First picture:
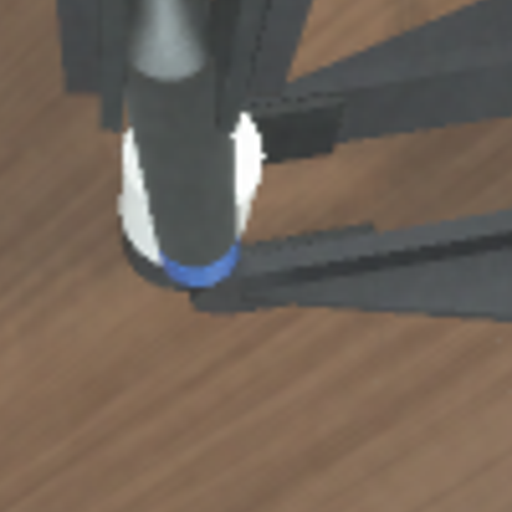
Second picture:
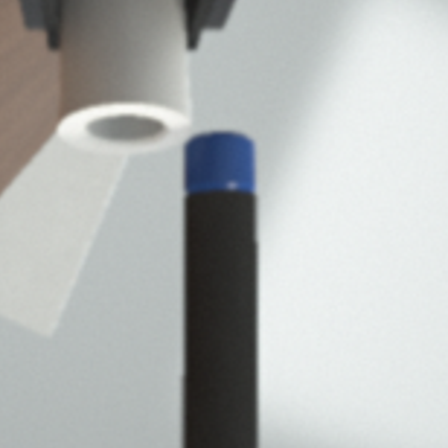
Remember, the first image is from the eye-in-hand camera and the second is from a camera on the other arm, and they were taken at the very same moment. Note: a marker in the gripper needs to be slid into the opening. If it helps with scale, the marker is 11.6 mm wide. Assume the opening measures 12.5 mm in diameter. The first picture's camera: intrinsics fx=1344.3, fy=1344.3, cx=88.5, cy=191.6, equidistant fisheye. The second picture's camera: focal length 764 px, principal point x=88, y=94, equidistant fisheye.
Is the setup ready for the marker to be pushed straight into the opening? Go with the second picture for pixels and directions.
Not yet. Tilt the marker's rear end 6 degrees nearer to the camera, pivoting on its leading end. Move the marker 15 mm to the left and 4 mm nearer to the camera. Then guide it straight in.

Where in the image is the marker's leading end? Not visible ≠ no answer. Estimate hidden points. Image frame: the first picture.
x=198, y=250

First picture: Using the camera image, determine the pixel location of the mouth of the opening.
x=193, y=154

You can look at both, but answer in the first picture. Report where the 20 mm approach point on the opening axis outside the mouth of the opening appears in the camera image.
x=202, y=97

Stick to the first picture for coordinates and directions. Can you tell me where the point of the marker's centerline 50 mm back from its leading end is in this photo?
x=179, y=104

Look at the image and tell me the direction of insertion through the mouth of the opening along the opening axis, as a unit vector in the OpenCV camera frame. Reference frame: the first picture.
[0.01, 0.35, 0.93]

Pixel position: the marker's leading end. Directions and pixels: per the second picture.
x=218, y=139

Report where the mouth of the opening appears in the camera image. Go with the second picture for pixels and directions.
x=124, y=131

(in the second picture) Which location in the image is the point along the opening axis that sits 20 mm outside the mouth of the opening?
x=126, y=257

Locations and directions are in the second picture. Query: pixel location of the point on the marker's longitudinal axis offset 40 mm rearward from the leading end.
x=220, y=394

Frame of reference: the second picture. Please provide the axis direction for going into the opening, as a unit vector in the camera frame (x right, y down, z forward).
[0.00, -0.91, 0.41]

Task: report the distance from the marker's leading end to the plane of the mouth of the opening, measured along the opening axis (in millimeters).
1 mm

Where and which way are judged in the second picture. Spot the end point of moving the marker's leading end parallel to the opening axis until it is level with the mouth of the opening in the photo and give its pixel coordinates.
x=218, y=135

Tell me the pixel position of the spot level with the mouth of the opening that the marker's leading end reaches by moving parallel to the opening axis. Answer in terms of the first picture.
x=198, y=251

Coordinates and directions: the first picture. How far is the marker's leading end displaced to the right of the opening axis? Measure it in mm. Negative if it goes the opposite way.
3

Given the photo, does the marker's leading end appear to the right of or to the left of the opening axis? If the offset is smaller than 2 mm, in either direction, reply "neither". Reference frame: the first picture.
right
